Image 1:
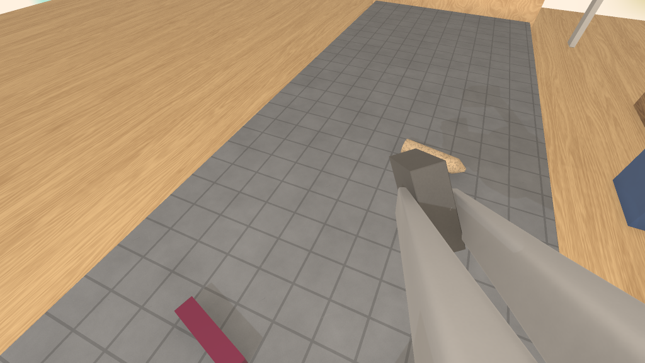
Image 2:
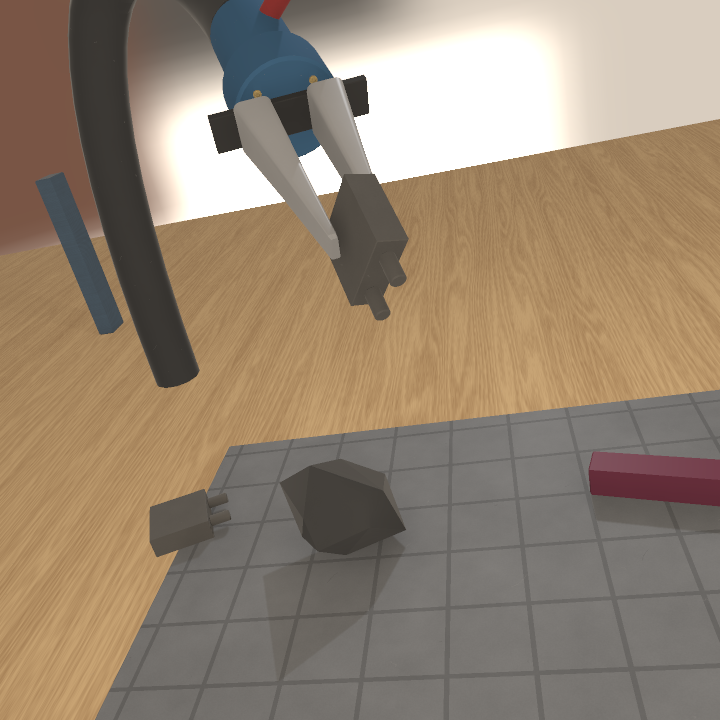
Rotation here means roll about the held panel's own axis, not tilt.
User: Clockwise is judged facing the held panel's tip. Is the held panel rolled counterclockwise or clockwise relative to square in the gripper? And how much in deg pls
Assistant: Clockwise, 19°

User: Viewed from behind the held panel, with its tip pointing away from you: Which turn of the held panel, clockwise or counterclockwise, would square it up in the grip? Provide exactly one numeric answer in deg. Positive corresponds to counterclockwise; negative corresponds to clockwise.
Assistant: -19

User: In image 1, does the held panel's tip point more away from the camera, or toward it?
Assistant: Away

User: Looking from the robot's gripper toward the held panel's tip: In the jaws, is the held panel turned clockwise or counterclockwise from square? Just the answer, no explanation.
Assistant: Counterclockwise
